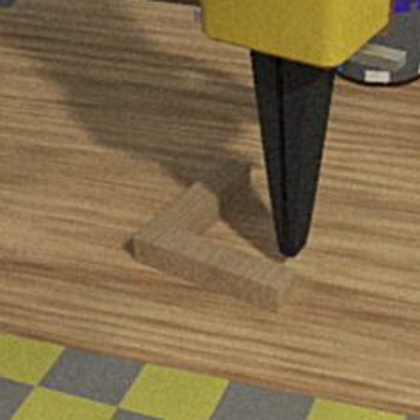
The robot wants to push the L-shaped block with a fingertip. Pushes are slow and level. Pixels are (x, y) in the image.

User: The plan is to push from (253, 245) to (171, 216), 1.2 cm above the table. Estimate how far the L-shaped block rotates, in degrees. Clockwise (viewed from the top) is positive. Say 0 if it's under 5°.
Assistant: 0

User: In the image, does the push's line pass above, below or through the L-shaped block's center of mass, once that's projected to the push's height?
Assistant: Through it

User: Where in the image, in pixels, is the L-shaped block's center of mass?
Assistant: (209, 236)

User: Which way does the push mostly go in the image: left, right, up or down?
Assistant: left
